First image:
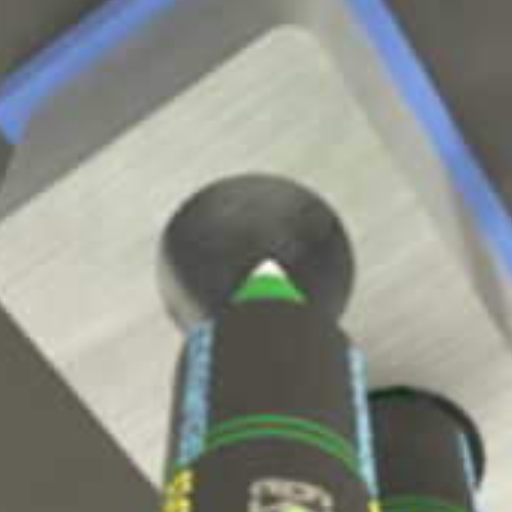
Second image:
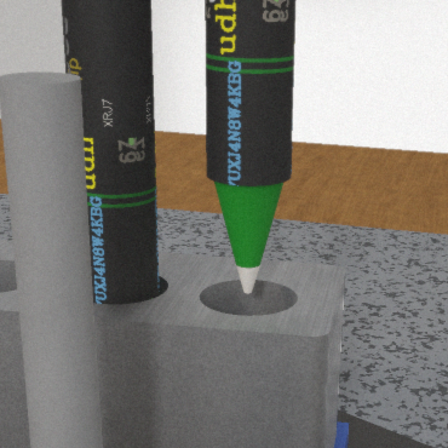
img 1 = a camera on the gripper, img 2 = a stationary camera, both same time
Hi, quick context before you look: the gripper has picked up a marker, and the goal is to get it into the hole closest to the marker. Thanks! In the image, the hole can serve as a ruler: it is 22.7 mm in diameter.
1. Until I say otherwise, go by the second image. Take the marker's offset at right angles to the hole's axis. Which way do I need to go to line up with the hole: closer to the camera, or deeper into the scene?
Deeper into the scene.
